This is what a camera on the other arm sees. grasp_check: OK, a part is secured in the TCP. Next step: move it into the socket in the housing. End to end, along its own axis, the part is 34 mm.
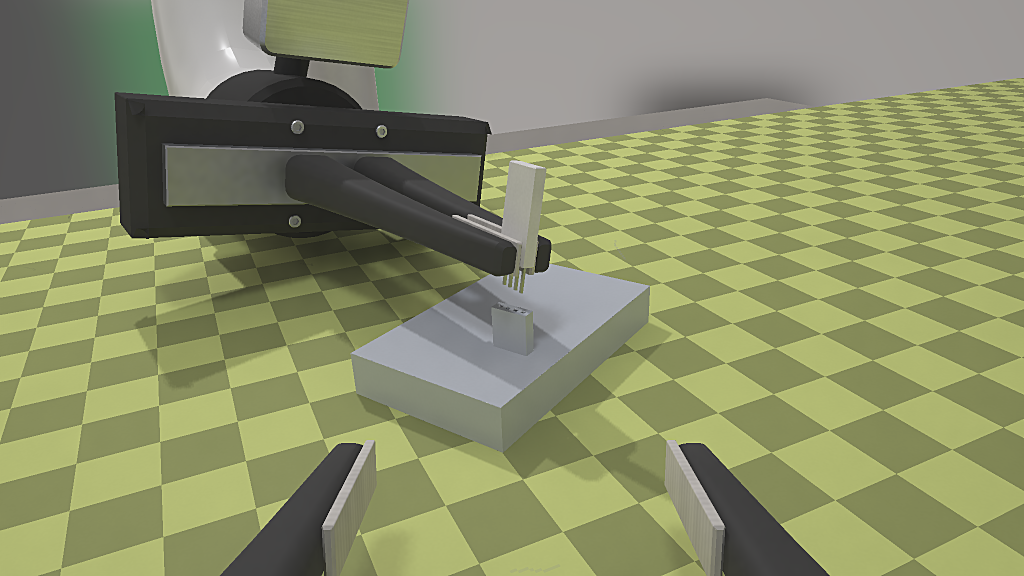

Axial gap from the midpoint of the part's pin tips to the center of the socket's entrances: 6.4 mm
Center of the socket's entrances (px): (511, 309)
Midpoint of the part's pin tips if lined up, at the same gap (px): (511, 287)
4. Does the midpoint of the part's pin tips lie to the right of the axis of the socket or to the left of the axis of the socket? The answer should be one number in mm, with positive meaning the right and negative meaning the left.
0.4
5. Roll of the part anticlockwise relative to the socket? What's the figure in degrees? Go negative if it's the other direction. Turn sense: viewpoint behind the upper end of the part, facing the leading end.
-19
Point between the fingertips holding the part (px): (526, 259)
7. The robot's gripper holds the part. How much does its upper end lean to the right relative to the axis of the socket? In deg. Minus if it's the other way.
9
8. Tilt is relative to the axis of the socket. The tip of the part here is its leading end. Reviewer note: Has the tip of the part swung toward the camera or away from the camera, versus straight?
The tip has swung 7° toward the camera.
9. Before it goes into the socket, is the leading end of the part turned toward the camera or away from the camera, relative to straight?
toward
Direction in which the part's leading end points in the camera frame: [-0.12, 0.95, 0.29]
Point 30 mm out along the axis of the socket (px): (507, 204)
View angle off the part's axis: 73°
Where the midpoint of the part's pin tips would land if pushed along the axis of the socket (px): (513, 309)
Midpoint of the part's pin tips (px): (512, 288)
